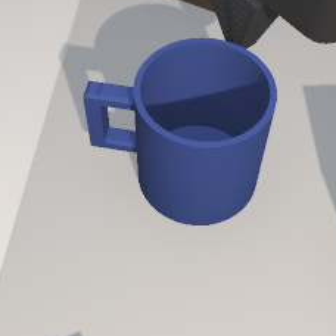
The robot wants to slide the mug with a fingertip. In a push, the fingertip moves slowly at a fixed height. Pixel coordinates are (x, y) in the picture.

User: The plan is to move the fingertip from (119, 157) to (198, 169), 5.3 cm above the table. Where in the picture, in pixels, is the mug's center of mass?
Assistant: (189, 139)

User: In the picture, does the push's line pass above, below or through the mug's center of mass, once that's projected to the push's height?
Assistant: Below it

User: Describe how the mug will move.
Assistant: It slides, and turns counterclockwise by about 40° (seen from above).
